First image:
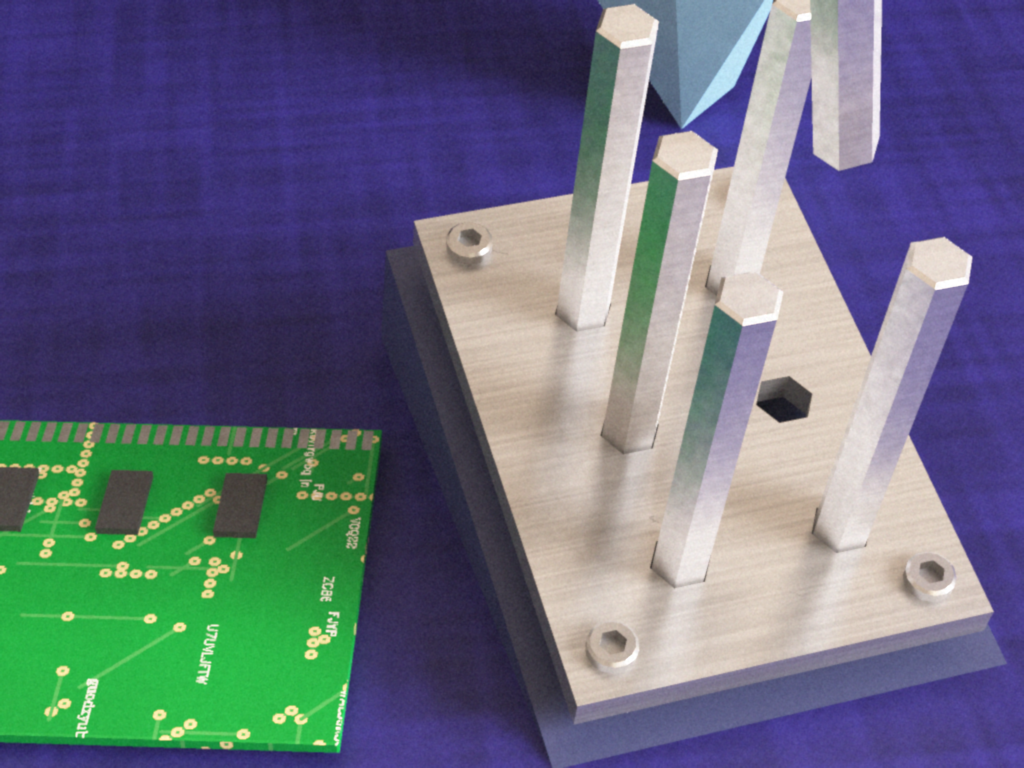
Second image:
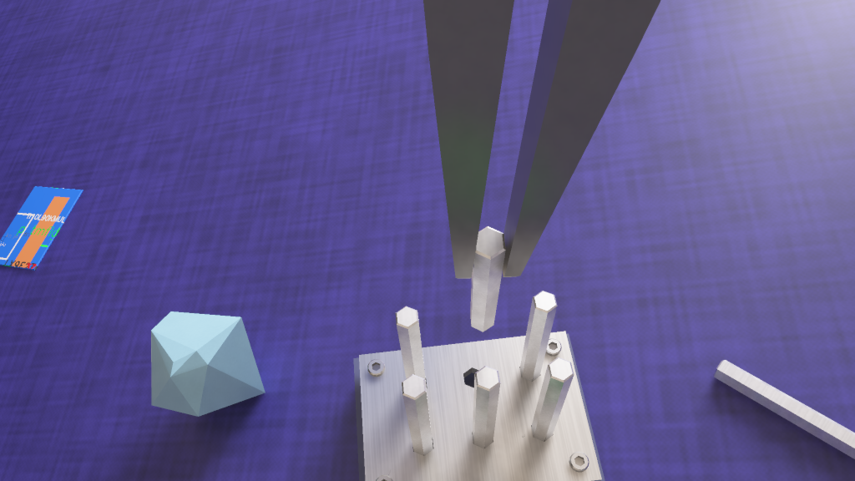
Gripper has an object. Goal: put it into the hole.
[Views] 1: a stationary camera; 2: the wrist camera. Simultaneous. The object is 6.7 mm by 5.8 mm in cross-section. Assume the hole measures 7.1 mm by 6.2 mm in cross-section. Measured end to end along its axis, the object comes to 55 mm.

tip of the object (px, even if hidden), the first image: (846, 147)
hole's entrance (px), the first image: (784, 399)
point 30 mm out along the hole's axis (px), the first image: (835, 231)
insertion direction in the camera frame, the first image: [-0.07, 0.59, 0.80]
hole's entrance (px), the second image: (473, 377)
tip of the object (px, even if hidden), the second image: (481, 319)
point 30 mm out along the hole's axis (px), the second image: (475, 336)
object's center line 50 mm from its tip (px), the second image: (488, 250)
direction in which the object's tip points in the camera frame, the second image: [0.05, 0.37, 0.93]
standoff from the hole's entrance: 44.6 mm
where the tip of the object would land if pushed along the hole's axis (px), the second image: (478, 384)
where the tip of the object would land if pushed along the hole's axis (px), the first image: (768, 411)
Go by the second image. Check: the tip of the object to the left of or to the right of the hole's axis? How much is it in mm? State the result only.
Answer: right, 1.6 mm
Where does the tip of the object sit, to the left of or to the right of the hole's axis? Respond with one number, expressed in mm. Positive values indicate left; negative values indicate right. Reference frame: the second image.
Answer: -1.6
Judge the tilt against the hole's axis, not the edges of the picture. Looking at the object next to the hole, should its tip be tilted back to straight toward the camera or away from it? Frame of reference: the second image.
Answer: Its tip should be tilted back toward the camera.
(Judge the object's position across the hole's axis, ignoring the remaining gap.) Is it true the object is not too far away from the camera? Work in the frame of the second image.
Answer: Yes
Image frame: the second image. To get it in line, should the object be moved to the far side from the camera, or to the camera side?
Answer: To the far side from the camera, 2.1 mm.
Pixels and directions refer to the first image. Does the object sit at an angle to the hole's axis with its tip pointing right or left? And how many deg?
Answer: right, 11°
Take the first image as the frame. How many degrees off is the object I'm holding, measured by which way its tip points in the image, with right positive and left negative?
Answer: 11°
